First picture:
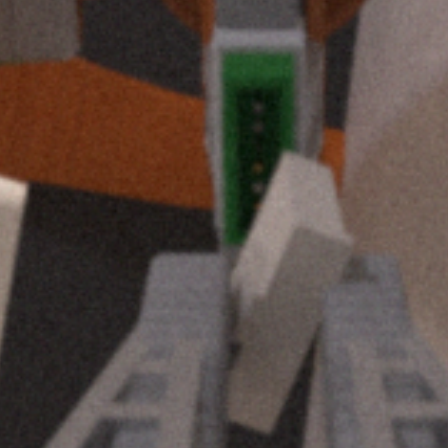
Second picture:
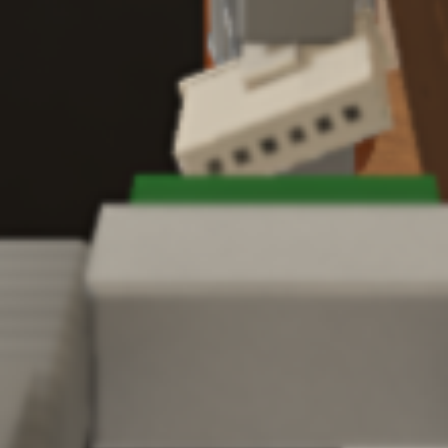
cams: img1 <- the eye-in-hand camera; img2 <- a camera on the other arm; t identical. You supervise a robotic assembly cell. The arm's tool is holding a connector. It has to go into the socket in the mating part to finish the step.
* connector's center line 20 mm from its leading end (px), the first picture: (281, 319)
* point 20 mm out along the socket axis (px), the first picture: (256, 220)
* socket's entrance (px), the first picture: (258, 161)
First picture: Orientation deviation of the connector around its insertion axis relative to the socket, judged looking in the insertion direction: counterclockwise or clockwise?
clockwise
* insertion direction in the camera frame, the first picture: [0.00, -0.29, 0.96]
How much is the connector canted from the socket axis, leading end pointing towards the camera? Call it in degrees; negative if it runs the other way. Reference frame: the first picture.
0.5
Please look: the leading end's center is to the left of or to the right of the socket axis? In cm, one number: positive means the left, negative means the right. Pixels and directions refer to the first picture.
-0.2
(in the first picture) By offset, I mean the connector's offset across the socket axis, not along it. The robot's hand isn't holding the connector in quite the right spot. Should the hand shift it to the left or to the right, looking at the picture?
It should shift it to the left.
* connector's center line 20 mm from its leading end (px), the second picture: (285, 77)
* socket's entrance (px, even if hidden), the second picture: (285, 228)
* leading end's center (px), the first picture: (274, 236)
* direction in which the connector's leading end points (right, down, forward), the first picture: [-0.03, -0.30, 0.95]
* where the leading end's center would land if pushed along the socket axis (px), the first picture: (274, 160)
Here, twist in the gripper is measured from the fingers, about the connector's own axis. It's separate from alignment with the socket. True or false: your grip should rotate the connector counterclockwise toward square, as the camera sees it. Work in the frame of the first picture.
True
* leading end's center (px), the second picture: (283, 140)
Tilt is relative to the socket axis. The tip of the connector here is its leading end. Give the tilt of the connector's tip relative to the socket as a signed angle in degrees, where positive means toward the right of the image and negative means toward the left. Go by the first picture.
-1.7°
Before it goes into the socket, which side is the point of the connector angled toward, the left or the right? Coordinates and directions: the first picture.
It's angled toward the left.
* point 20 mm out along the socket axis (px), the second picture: (285, 139)
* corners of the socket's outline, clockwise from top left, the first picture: (235, 87), (280, 87), (281, 233), (237, 234)
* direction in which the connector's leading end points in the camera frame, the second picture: [-0.01, 0.25, -0.97]
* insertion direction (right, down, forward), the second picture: [0.00, 0.28, -0.96]
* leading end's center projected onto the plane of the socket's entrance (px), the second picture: (282, 252)
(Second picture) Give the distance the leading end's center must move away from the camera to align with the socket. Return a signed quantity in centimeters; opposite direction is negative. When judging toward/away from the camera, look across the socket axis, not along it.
-0.2
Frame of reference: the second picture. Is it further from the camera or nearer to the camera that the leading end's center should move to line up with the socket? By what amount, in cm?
nearer, 0.2 cm
